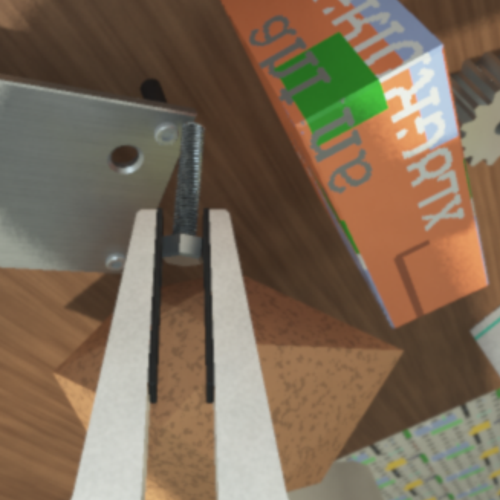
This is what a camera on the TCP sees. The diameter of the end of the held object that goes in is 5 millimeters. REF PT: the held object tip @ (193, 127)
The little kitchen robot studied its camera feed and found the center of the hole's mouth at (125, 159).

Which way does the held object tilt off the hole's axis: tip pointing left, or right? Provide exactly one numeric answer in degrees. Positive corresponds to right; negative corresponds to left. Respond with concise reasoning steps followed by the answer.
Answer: Tip at (193, 127)
20 mm back along its center line: (185, 215)
If it were straight, that would be at (218, 189)
The difference has a component of 37.4 px left
At about 5.11 px/mm, that's 37.4 / 5.11 = 7.3 mm
Its tail end leans asin(7.3 / 20) = 21° that way, so its tip points right
Answer: 21
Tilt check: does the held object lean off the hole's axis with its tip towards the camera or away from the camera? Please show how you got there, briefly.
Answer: If it were straight, the held object would be seen about 39° from end-on
It's seen about 62° from end-on
Its tail end leans 62 - 39 = 23° away from the camera, so its tip points towards the camera
Answer: Towards
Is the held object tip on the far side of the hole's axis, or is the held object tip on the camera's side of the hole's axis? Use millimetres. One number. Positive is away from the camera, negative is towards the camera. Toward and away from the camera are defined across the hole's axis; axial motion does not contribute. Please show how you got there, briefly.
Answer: Tip at (193, 127), hole at (125, 159)
Gap along the axis ≈ 2.3 mm
Pushed straight in, it lands at (190, 121)
Its miss has a component of 16.5 px towards the camera
Scale that way ≈ 3.6 px/mm
Offset = 16.5 / 3.6 = 4.6 mm
Answer: -4.6
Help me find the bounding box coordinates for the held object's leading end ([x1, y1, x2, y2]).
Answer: [182, 121, 204, 132]
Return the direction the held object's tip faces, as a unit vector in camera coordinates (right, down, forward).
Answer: [0.08, -0.94, 0.33]
